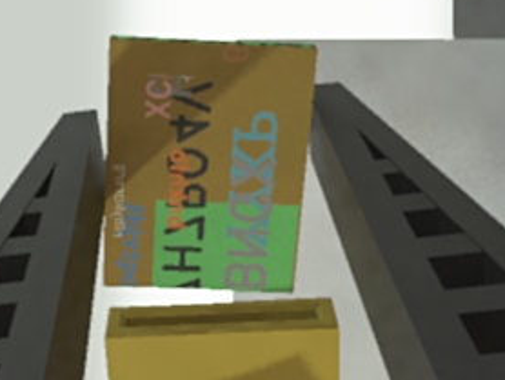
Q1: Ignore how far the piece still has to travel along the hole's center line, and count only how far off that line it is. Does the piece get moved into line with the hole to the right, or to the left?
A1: right

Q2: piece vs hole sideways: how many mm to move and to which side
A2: 3 mm, right

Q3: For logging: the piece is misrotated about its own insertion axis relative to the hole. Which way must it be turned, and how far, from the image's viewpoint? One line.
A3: clockwise 2 degrees

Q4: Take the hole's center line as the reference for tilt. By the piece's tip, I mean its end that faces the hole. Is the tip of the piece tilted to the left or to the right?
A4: The tip is tilted to the left.

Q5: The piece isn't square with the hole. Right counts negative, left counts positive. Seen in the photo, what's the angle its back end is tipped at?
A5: -6°
